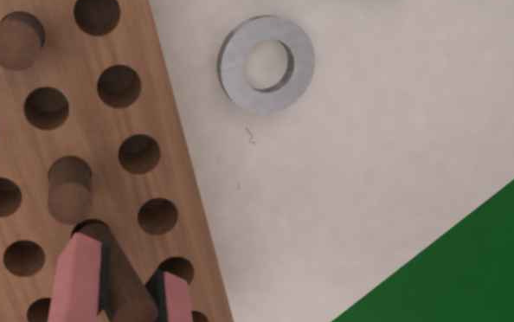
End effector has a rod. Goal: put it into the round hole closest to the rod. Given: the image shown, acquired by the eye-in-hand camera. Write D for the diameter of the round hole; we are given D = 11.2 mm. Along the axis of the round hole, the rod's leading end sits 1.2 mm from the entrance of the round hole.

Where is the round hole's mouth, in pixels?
[91, 237]
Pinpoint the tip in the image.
[93, 240]
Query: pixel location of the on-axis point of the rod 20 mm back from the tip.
[115, 281]
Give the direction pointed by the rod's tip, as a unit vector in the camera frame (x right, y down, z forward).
[-0.33, -0.32, 0.89]
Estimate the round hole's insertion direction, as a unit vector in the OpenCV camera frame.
[-0.14, -0.30, 0.94]
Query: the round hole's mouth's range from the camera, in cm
15.4 cm
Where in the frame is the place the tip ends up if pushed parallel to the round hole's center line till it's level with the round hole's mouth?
[93, 238]
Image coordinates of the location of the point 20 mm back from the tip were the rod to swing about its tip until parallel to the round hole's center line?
[98, 281]
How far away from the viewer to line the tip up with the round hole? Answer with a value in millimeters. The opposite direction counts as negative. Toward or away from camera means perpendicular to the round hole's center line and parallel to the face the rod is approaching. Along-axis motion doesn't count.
0
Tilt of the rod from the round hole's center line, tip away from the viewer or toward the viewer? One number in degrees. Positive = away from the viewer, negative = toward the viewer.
-2
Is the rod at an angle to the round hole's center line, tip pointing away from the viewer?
No
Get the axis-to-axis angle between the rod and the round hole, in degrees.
12
